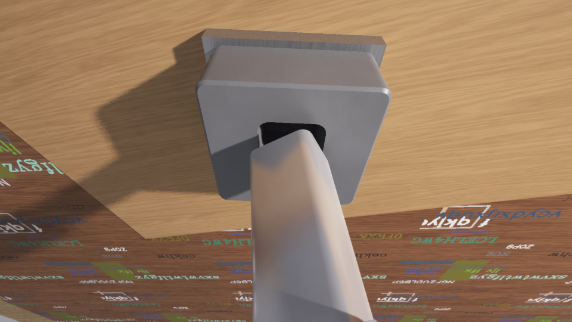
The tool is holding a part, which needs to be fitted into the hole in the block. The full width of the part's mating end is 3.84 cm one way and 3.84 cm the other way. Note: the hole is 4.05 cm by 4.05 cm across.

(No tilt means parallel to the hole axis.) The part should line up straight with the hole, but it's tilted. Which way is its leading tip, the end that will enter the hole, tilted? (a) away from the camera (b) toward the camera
b

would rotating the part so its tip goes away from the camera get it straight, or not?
yes

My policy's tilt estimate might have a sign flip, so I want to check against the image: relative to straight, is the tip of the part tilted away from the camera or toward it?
The tip is tilted toward the camera.

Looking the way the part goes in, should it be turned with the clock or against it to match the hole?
With it

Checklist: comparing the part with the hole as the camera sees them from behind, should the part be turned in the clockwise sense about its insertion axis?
Yes

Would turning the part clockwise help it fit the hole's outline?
Yes.

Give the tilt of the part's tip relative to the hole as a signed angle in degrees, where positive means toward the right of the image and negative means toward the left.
-7°

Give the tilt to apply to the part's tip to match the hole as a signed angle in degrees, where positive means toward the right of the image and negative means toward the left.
+7°
